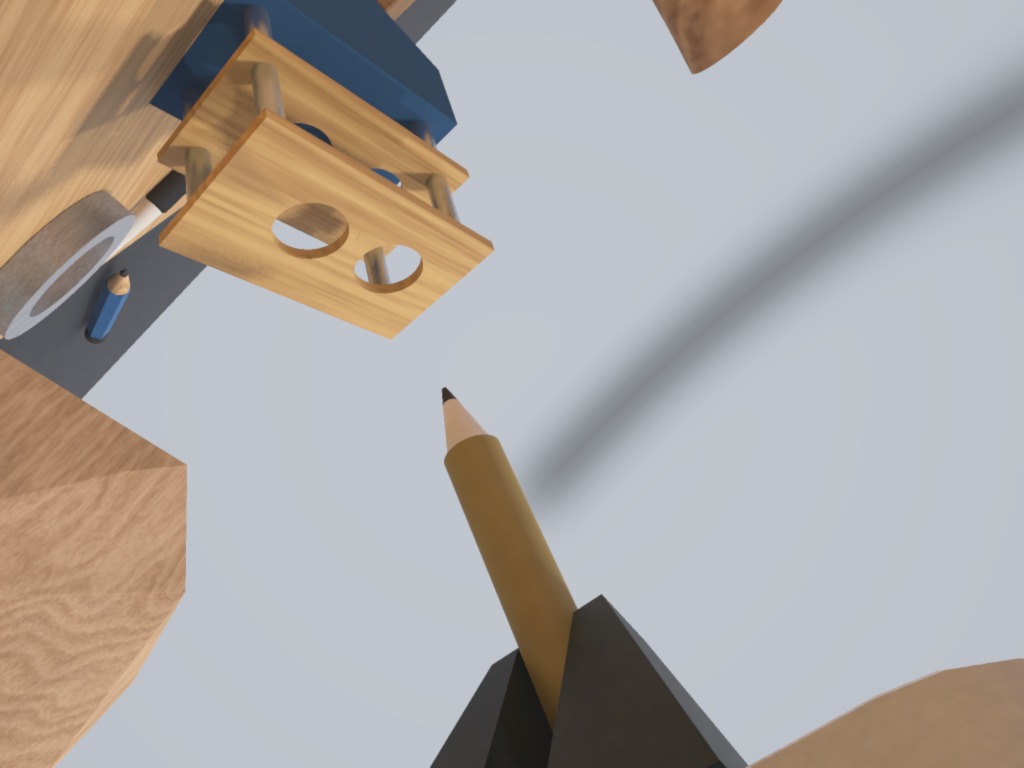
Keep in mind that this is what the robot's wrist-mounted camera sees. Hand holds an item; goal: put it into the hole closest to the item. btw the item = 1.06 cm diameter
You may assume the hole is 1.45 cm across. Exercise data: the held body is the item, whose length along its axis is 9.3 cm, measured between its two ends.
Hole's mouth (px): (389, 269)
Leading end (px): (444, 389)
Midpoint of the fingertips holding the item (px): (567, 649)
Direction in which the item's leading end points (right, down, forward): [-0.37, -0.73, 0.58]
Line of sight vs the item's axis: 53°
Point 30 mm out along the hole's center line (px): (416, 385)
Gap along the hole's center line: 31.6 mm
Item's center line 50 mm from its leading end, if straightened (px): (511, 649)
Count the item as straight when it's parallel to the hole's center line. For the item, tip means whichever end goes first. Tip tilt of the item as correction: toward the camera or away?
As correction, the tip should be tilted 4° toward the camera.
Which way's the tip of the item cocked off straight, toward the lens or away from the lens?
Away
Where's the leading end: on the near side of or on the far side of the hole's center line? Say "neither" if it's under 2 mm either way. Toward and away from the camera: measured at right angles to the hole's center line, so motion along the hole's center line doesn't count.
neither
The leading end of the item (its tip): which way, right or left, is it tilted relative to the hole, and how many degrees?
Left, 7°
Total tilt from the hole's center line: 8°
